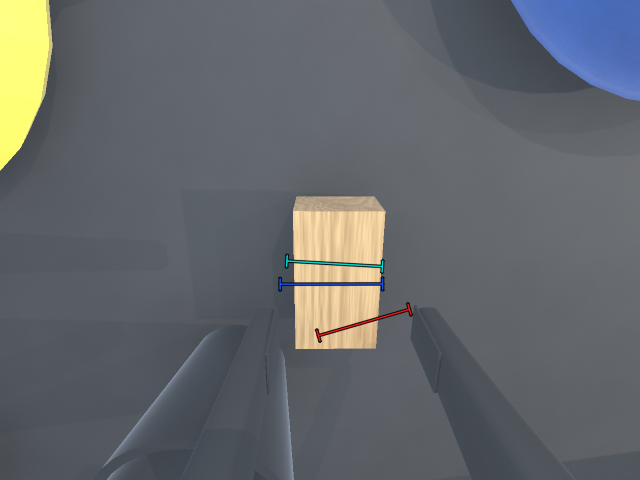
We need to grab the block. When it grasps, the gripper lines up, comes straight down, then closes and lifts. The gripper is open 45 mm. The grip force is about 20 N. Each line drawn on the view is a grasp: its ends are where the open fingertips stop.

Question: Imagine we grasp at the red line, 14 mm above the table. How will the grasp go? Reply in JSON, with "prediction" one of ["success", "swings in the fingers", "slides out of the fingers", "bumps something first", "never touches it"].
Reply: {"prediction": "bumps something first"}

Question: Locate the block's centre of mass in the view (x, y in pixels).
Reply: (335, 271)
